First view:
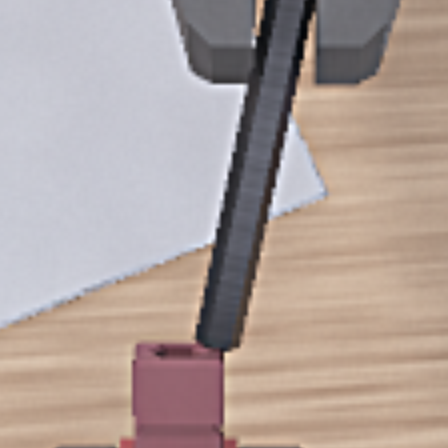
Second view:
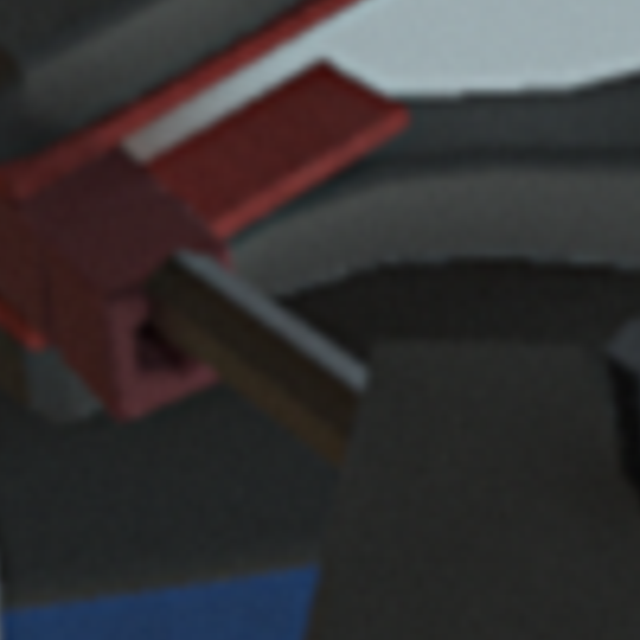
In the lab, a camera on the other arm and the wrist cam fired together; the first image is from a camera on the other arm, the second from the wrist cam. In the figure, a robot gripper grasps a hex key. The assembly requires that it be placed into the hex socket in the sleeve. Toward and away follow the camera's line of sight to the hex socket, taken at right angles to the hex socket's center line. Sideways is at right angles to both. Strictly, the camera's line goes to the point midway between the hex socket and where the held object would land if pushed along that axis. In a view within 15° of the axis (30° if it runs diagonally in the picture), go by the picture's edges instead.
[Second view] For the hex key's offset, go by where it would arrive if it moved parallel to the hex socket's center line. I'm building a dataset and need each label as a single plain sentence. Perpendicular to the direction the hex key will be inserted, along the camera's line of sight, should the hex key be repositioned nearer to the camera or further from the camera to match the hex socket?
It should be repositioned further from the camera.
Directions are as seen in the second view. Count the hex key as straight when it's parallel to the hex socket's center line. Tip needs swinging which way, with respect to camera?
Toward the camera.
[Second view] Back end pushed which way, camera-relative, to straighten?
Away from the camera.
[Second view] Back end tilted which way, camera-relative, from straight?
Toward the camera.
